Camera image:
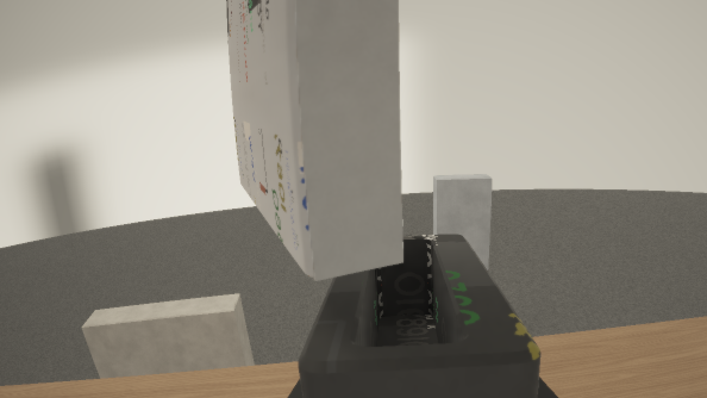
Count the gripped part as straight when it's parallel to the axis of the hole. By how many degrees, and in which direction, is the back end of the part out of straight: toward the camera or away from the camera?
8°, toward the camera
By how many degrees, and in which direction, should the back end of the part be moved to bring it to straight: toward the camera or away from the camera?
8°, away from the camera
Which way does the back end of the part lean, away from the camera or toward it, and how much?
Toward the camera, 8 degrees.
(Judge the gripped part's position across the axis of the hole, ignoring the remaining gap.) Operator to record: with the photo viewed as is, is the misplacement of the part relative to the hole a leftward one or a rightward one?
Leftward
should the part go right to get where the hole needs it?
yes
